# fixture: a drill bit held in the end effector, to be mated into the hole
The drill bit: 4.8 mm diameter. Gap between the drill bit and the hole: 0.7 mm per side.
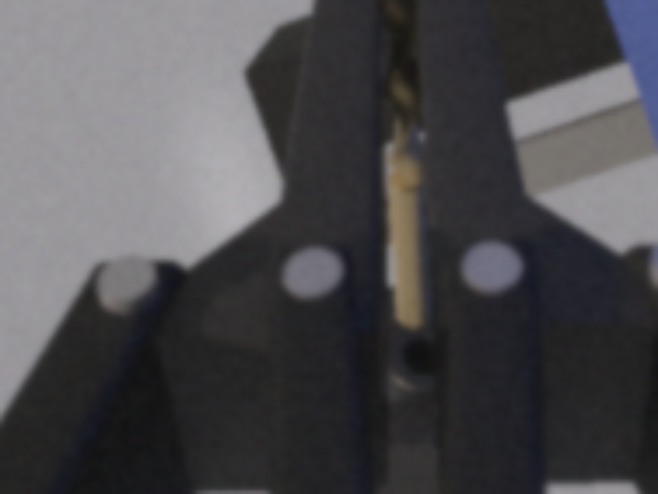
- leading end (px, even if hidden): [414, 314]
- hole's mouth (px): [425, 353]
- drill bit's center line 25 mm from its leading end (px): [407, 189]
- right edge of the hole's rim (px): [446, 352]
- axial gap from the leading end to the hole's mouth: 9.7 mm
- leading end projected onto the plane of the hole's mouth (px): [416, 356]
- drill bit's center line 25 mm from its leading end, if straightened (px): [406, 190]
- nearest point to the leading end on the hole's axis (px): [422, 311]
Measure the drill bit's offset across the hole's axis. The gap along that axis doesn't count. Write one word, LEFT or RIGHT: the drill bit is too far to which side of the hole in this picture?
LEFT
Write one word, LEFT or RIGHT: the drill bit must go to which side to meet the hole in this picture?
RIGHT
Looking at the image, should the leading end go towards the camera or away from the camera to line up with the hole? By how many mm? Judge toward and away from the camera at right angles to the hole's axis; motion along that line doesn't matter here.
0.5 mm away
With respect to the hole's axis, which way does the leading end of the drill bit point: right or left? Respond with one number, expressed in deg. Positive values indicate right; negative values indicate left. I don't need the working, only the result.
0
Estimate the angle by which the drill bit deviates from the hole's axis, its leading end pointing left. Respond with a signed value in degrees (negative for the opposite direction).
0
